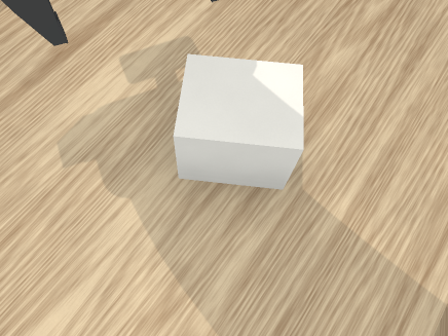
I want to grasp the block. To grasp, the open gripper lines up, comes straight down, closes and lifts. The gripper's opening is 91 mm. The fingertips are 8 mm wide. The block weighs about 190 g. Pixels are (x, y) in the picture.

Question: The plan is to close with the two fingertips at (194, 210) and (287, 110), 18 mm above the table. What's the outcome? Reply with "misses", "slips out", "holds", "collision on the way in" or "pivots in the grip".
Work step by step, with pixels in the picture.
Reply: Way in: a finger hits the block at (295, 70).
Answer: collision on the way in
